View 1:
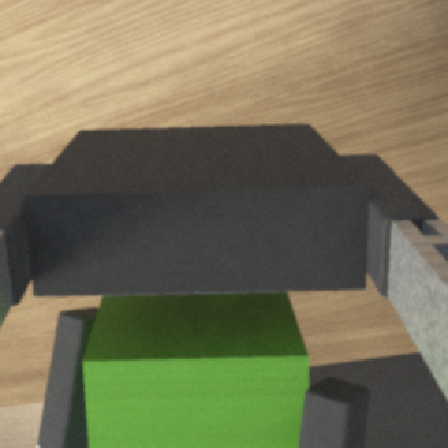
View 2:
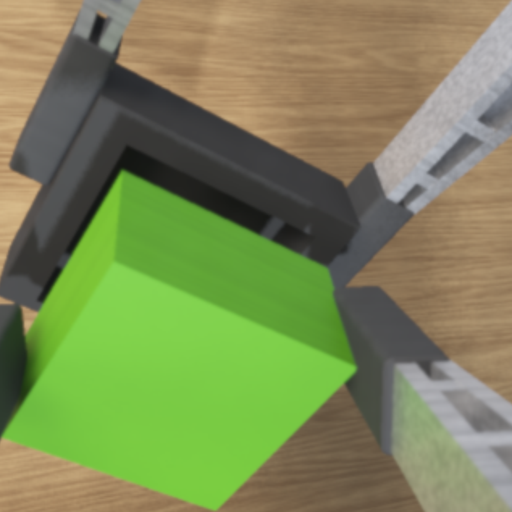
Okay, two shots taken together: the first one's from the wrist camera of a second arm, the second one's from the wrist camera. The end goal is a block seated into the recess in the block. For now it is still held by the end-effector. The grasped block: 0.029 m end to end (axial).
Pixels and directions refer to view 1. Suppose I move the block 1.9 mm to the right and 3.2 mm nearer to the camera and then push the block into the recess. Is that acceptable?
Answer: No. That move goes the wrong way. Shift the block 1.9 mm to the right and 3.2 mm further from the camera. Then push it straight in.

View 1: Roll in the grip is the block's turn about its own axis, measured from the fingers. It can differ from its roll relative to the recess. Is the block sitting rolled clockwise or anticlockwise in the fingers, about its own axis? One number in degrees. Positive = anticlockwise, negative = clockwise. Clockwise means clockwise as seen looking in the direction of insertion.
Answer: -31.7
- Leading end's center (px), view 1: (194, 302)
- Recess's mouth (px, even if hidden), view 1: (200, 234)
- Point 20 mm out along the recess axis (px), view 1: (202, 308)
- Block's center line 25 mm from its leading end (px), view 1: (197, 392)
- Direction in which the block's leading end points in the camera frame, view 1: [-0.04, -0.98, -0.20]
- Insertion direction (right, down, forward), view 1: [-0.03, -0.98, -0.20]
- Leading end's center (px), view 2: (170, 302)
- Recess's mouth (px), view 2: (170, 270)
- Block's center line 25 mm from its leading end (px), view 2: (172, 388)
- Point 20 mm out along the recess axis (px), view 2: (171, 326)
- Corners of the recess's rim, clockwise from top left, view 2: (126, 144), (315, 237), (206, 369), (36, 300)
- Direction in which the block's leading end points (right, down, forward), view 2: [0.00, -0.59, 0.81]
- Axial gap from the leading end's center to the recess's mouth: 16.7 mm
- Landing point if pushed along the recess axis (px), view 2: (170, 257)
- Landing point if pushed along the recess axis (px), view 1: (192, 239)
